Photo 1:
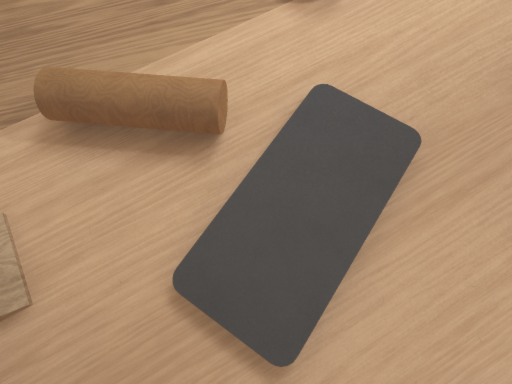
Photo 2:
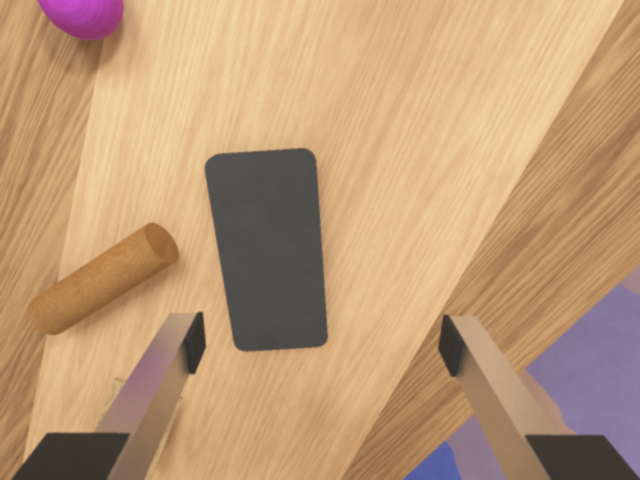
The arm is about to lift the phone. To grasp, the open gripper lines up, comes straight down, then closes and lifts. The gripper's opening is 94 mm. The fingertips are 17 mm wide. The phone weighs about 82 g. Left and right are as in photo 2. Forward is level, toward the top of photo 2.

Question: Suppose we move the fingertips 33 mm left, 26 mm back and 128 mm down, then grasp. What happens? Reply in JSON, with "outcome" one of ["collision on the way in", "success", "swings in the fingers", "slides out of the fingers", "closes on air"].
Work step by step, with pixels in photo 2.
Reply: Open fingertips: [207, 258] and [337, 260]
Their height above the table: 6 mm
Way in: clear.
The fingers overlap it by 3 mm from their tips.
Width at the pads: 74 mm
Once gripped, the pads press on it about 5° from head-on.
Weight: about 82 g
Center of mass: [272, 258], 1 mm horizontally from the middle of where it's gripped
The pads can hold that.
Answer: {"outcome": "success"}
